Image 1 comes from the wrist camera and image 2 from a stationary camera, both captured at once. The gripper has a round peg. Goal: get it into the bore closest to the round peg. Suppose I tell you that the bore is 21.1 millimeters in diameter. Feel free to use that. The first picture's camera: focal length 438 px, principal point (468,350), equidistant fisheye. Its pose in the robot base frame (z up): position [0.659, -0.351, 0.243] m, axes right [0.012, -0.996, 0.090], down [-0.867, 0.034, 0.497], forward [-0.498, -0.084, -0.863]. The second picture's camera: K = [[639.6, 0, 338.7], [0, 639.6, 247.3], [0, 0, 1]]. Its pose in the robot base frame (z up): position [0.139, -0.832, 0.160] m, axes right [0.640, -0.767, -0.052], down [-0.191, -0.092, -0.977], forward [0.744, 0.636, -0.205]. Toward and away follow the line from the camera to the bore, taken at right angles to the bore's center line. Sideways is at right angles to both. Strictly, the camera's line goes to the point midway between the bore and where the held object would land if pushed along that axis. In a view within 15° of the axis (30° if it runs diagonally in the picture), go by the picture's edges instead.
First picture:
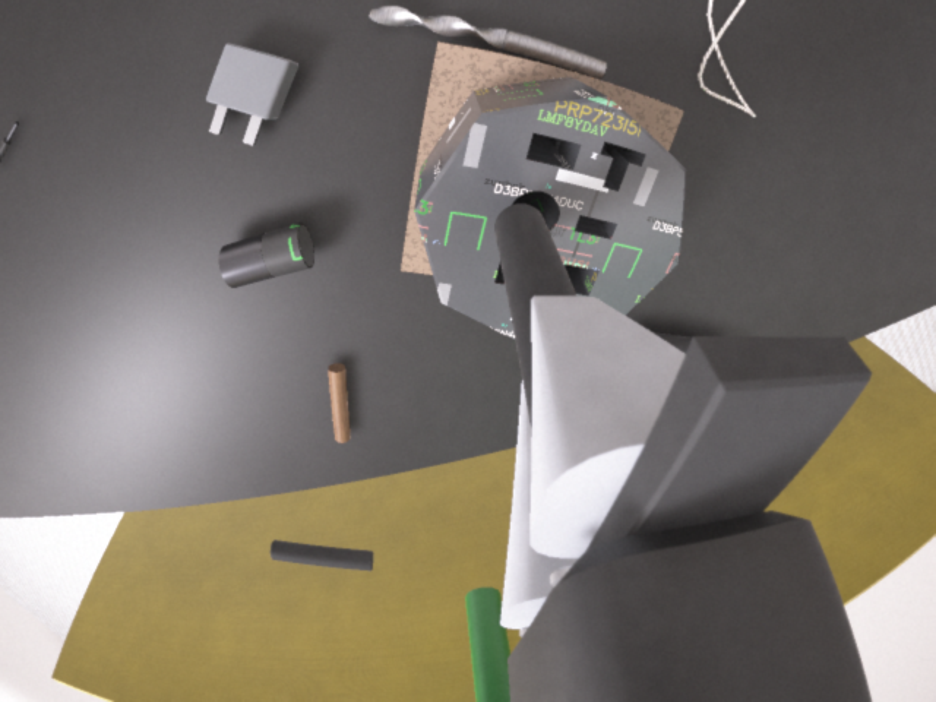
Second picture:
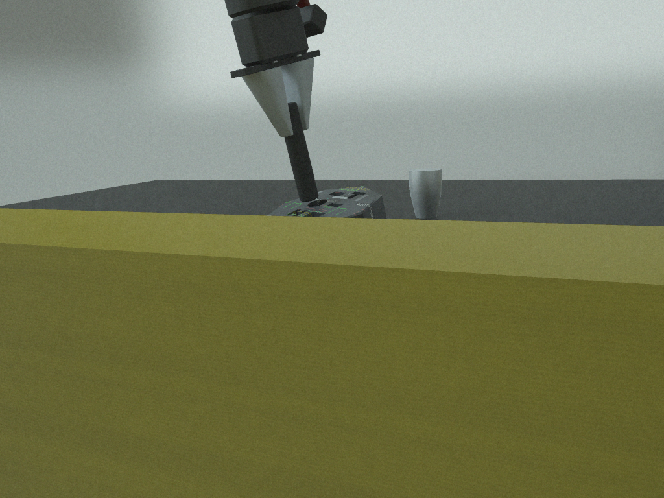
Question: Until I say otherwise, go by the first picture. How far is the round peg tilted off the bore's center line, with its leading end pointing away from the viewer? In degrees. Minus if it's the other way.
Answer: 2
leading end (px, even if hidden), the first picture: (519,225)
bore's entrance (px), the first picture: (534,214)
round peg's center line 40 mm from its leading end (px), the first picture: (535,277)
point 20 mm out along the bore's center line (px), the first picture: (543,237)
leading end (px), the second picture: (309,199)
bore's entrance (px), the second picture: (317,203)
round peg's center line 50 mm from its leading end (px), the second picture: (298,152)
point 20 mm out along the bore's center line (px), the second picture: (312,184)
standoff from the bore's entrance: 5 mm
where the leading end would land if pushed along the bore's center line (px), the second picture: (310,204)
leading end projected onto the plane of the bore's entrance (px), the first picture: (517,219)
